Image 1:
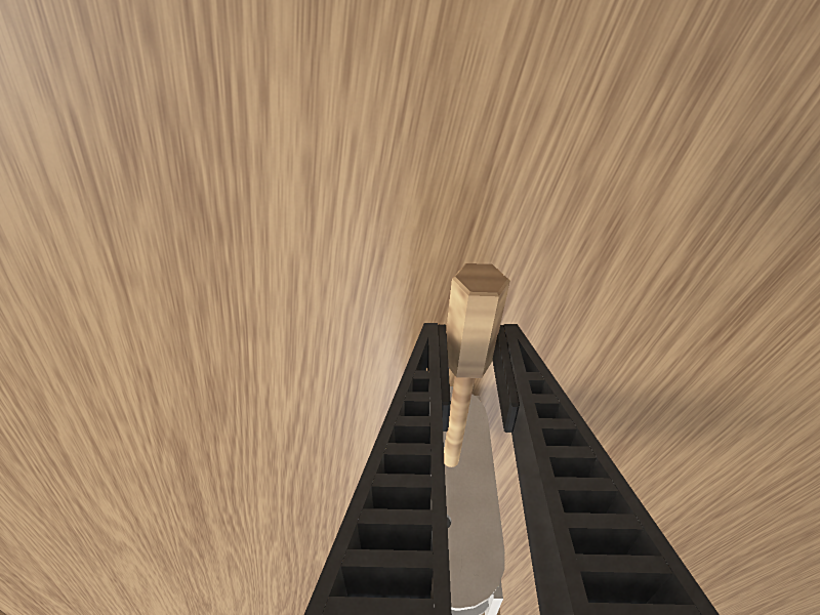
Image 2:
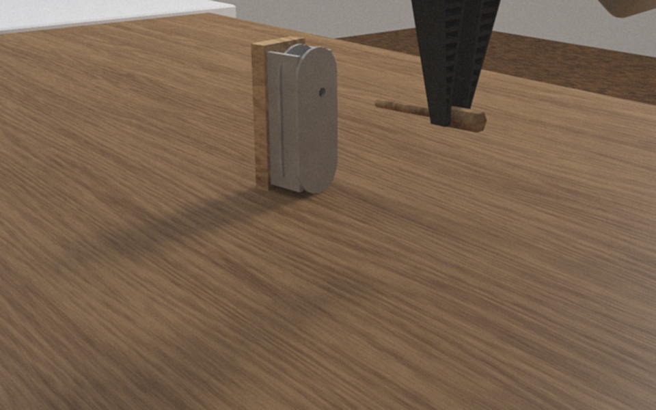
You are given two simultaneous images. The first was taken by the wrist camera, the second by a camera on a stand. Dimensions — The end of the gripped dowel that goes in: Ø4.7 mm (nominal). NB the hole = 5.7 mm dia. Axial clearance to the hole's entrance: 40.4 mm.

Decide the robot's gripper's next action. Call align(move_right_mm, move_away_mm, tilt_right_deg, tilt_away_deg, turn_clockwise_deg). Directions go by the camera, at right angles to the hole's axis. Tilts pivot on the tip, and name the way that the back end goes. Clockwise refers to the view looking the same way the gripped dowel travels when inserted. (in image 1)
align(-0.3, -0.1, -2, 0, 0)
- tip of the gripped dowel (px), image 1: (450, 460)
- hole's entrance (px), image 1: (443, 521)
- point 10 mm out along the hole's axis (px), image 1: (444, 508)
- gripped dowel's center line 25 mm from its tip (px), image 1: (459, 409)
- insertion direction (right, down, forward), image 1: [0.00, 0.75, 0.67]
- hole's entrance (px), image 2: (322, 92)
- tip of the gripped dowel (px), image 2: (377, 103)
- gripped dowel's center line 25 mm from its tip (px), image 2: (413, 109)
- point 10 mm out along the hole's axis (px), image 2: (335, 94)
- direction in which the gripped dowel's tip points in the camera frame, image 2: [-0.73, -0.21, 0.65]
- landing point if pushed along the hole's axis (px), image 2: (322, 92)
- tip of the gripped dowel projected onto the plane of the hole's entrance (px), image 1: (444, 520)
